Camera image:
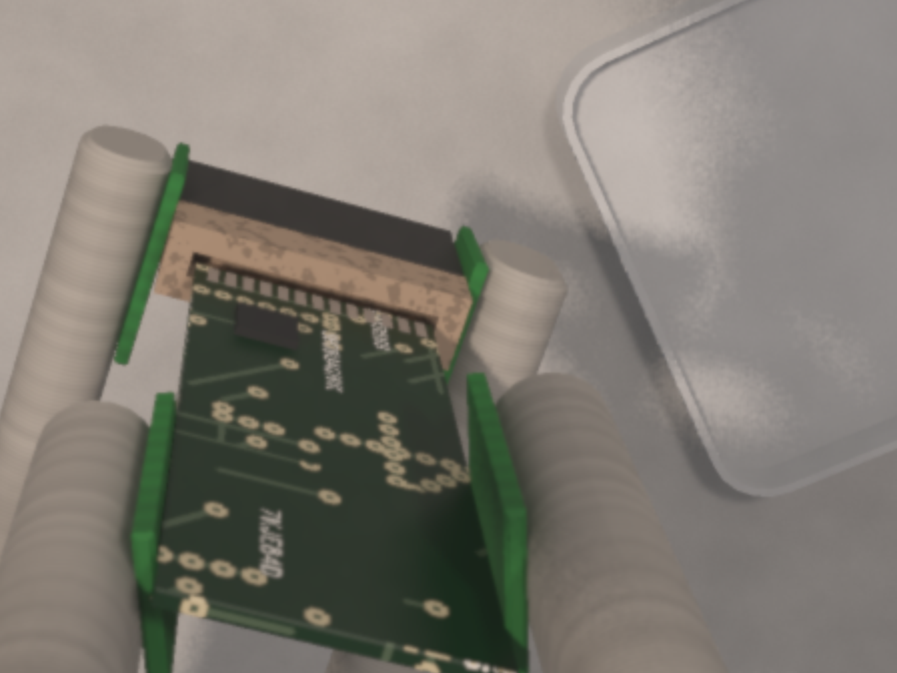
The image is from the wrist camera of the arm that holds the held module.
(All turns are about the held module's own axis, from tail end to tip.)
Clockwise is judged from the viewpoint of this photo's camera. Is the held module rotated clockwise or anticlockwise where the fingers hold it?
Clockwise
